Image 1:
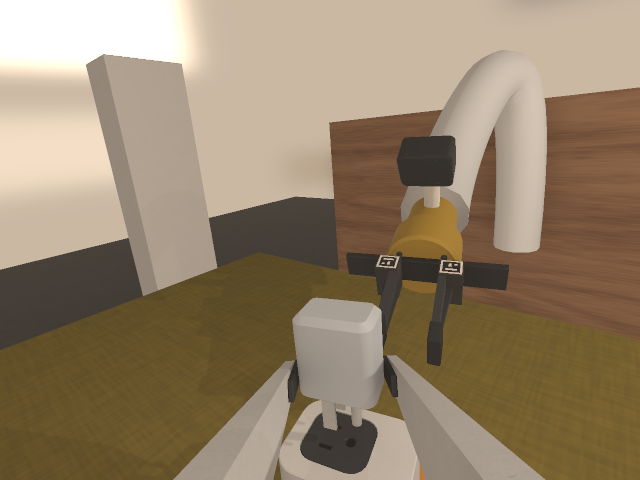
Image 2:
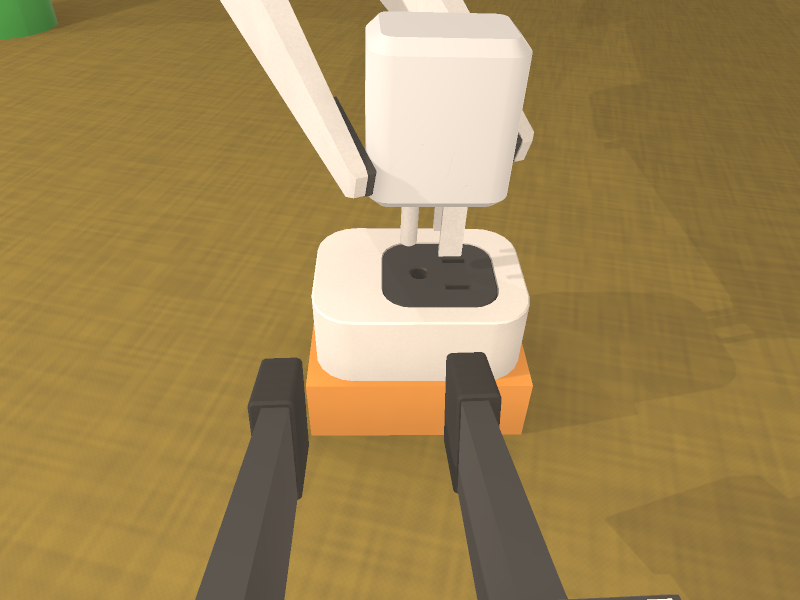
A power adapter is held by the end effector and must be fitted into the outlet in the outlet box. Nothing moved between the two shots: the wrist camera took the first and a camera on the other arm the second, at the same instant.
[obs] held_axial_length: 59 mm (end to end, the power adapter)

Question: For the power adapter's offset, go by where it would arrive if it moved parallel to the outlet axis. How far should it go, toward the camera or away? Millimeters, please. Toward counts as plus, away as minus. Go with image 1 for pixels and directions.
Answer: -0.9 mm

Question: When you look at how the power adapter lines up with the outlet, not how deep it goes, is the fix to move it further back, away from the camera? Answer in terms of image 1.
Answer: Yes

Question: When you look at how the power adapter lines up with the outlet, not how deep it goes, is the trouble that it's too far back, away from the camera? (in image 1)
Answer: No

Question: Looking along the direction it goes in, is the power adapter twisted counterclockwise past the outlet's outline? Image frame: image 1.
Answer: Yes.

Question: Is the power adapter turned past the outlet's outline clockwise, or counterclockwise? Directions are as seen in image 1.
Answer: counterclockwise

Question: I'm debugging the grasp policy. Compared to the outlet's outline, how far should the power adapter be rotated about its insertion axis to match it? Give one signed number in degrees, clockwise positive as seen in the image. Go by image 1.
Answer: 2°

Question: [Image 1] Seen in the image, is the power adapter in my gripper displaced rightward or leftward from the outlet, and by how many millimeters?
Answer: Rightward, 3.5 mm

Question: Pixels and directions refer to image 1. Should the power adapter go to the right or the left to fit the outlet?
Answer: It should go to the left.
